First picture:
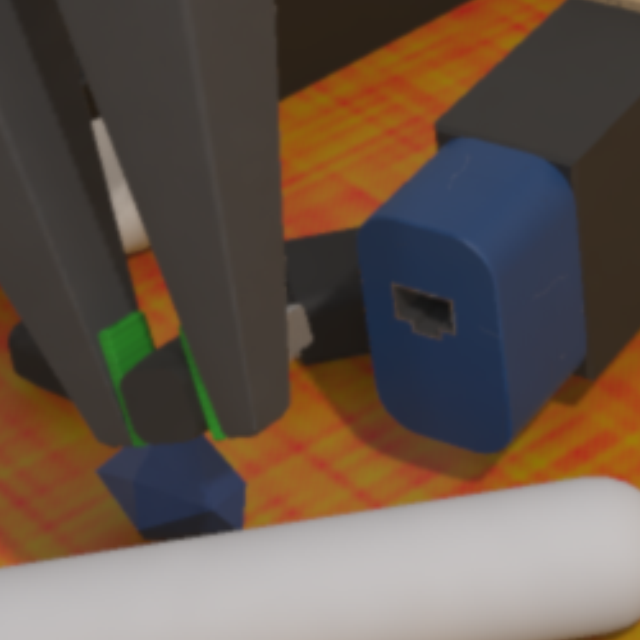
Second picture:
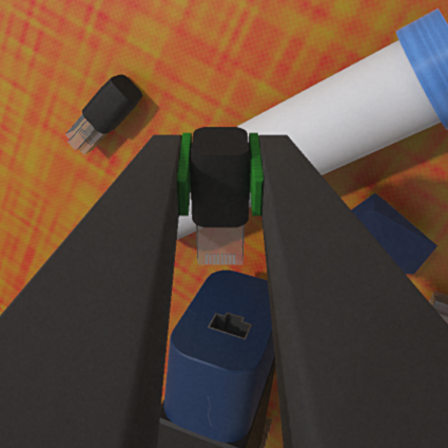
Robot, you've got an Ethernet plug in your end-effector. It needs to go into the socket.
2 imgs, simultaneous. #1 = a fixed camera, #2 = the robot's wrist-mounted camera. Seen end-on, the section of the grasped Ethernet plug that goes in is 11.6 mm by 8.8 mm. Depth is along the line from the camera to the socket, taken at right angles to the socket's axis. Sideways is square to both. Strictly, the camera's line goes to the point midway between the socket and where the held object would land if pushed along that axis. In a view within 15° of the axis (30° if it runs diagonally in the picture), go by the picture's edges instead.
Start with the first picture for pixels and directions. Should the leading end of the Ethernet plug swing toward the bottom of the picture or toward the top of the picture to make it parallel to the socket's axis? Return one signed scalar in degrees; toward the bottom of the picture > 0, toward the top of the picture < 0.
-6

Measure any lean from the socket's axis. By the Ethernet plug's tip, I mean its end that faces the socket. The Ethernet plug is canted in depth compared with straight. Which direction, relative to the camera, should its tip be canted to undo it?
Toward the camera

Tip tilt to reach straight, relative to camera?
11° toward the camera.

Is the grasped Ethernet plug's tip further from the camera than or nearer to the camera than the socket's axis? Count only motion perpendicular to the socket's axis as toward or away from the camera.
nearer

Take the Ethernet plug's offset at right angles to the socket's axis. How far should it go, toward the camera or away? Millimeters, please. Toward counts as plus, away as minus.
-18.4 mm

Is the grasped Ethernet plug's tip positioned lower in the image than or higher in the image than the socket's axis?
higher

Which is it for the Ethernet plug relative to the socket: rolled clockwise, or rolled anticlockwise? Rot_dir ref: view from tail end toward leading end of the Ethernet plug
anticlockwise

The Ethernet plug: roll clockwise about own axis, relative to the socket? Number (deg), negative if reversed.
-19
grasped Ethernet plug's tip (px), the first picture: (280, 324)
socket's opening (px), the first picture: (424, 309)
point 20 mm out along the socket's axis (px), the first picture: (363, 370)
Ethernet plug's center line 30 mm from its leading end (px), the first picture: (175, 394)
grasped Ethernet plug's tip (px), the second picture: (220, 256)
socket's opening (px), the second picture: (229, 325)
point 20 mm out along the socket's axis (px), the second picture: (237, 274)
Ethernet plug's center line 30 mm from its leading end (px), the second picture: (220, 159)
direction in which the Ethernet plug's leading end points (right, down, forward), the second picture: [0.00, 0.85, 0.52]
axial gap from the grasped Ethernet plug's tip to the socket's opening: 40.5 mm
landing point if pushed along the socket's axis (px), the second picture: (204, 377)
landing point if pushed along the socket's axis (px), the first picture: (410, 199)

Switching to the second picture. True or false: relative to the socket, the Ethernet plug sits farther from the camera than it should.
False
